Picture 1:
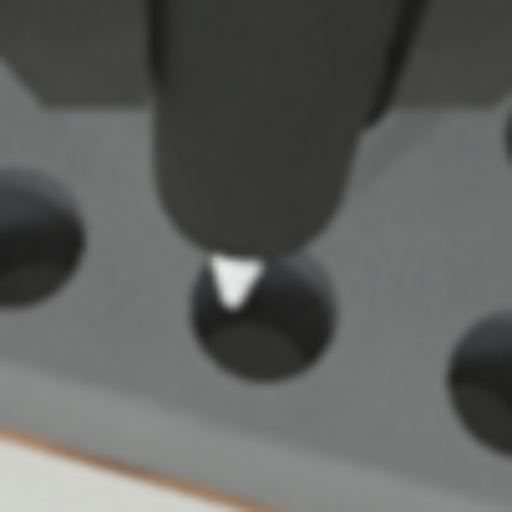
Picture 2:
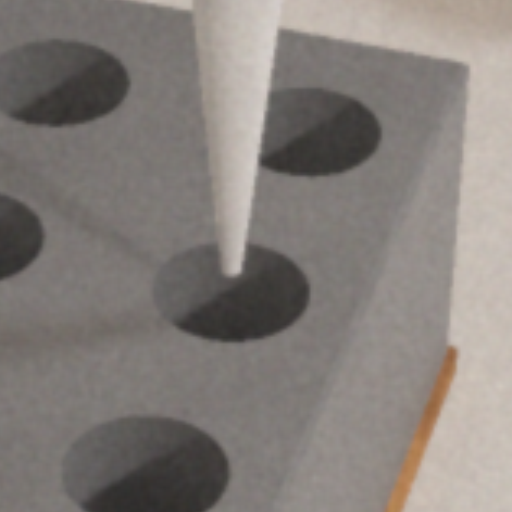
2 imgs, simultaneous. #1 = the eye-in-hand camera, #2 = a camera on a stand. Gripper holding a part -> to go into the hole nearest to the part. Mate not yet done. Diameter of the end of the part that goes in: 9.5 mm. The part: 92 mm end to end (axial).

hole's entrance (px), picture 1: (264, 309)
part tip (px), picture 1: (232, 295)
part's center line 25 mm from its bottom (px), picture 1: (242, 222)
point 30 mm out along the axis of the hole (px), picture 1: (281, 225)
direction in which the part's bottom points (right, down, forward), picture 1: [0.00, 0.33, 0.94]
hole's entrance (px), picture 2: (231, 291)
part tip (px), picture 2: (231, 269)
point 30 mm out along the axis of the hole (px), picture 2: (236, 43)
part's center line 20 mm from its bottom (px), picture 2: (234, 104)
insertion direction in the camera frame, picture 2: [-0.04, 0.74, 0.67]
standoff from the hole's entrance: 5.5 mm
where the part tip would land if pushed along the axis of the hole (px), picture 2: (230, 313)
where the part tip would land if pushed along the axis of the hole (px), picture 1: (231, 308)

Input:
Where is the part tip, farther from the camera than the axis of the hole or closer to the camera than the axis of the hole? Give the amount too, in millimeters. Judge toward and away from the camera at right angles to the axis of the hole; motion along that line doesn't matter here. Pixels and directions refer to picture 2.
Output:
3.5 mm closer

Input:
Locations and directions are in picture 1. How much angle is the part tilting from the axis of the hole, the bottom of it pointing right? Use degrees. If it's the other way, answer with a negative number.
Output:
0

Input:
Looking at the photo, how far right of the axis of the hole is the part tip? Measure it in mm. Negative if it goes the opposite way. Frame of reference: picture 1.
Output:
-3.5

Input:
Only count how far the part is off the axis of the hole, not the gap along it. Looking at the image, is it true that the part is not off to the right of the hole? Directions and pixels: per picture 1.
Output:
Yes
